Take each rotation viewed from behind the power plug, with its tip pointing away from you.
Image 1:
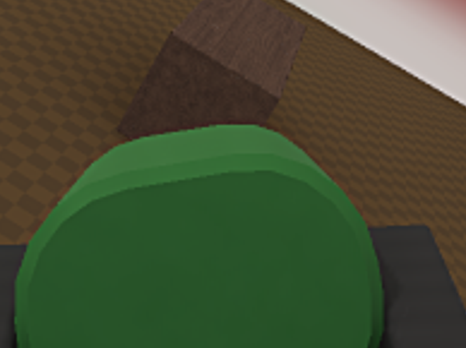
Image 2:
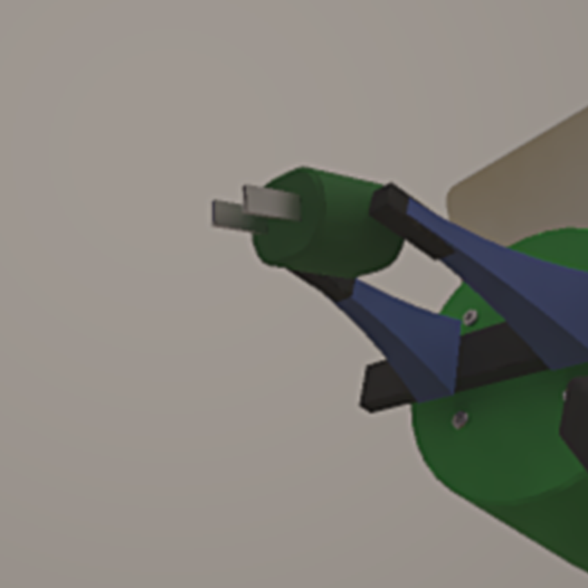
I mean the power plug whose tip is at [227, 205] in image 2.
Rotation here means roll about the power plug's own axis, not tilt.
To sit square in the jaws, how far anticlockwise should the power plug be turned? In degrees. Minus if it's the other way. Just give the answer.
-6.7
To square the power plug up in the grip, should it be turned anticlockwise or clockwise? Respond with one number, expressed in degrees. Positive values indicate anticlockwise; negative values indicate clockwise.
-6.7
